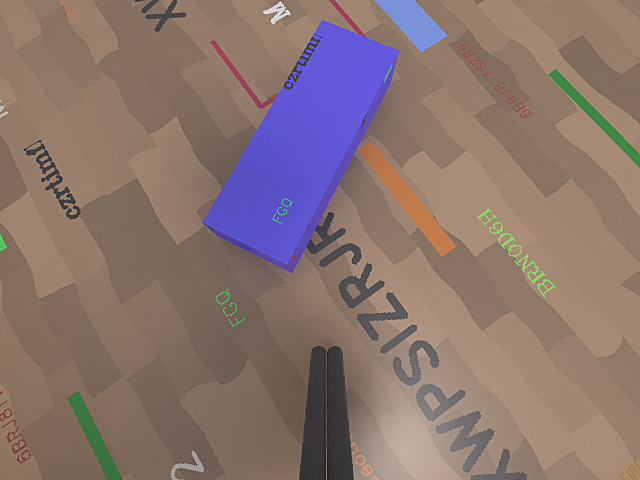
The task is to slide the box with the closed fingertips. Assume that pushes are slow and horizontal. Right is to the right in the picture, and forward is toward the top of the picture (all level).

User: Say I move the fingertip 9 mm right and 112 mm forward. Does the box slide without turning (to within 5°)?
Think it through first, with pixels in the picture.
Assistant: The push goes from [326, 362] to [345, 111].
In the picture, it goes mostly up.
The center of mass is at [307, 144].
The push's line passes right of the center of mass.
Pushing up, right of the center of mass, turns it counterclockwise.
Answer: No.
